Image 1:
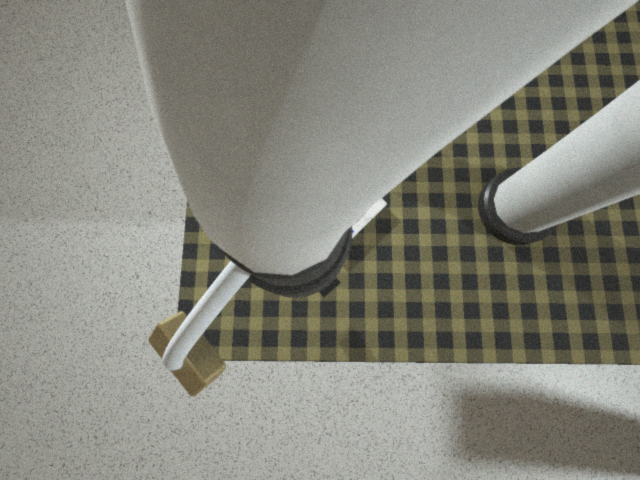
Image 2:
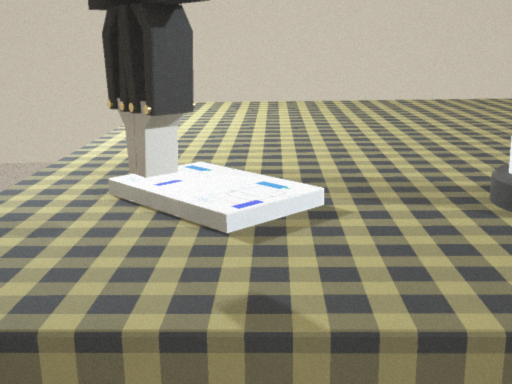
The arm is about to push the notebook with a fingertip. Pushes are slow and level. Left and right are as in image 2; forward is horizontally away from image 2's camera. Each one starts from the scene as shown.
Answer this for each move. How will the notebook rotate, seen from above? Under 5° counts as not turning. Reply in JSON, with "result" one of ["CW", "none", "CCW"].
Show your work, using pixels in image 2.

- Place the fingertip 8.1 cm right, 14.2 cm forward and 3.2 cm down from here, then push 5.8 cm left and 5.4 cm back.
Center of mass: (211, 191)
Path: (289, 172) to (210, 190)
Looking along the push, its line passes 0.1 cm left of the center of mass.
That leaves almost no lever to turn it.
Answer: {"result": "none"}

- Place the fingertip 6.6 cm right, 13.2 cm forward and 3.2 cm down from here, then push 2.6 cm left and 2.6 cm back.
Center of mass: (211, 191)
Path: (271, 175) to (236, 184)
The line of the push goes through the center of mass.
That leaves almost no lever to turn it.
Answer: {"result": "none"}

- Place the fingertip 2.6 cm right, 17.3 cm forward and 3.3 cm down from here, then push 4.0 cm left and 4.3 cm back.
Center of mass: (211, 191)
Path: (221, 166) to (166, 179)
Looking along the push, its line passes 5.5 cm right of the center of mass.
Pushing on the right turns it counterclockwise.
Answer: {"result": "CCW"}

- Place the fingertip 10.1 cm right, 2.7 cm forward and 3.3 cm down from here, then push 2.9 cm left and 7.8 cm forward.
Center of mass: (211, 191)
Path: (335, 213) to (280, 184)
Looking along the push, its line passes 5.1 cm right of the center of mass.
Pushing on the right turns it counterclockwise.
Answer: {"result": "CCW"}

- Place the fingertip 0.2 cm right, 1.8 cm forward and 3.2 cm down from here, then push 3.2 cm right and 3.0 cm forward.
Center of mass: (211, 191)
Path: (166, 219) to (224, 204)
Looking along the push, its line passes 3.8 cm right of the center of mass.
Pushing on the right turns it counterclockwise.
Answer: {"result": "CCW"}

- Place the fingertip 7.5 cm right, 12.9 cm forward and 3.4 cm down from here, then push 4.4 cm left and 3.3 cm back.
Center of mass: (211, 191)
Path: (283, 178) to (223, 190)
Looking along the push, its line passes 0.1 cm left of the center of mass.
That leaves almost no lever to turn it.
Answer: {"result": "none"}

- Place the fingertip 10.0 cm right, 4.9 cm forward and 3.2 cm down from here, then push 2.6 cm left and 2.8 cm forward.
Center of mass: (211, 191)
Path: (328, 203) to (284, 193)
Looking along the push, its line passes 2.8 cm right of the center of mass.
Pushing on the right turns it counterclockwise.
Answer: {"result": "CCW"}

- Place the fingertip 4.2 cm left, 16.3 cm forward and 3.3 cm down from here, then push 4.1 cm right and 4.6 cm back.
Center of mass: (211, 191)
Path: (138, 170) to (181, 183)
The line of the push goes through the center of mass.
That leaves almost no lever to turn it.
Answer: {"result": "none"}
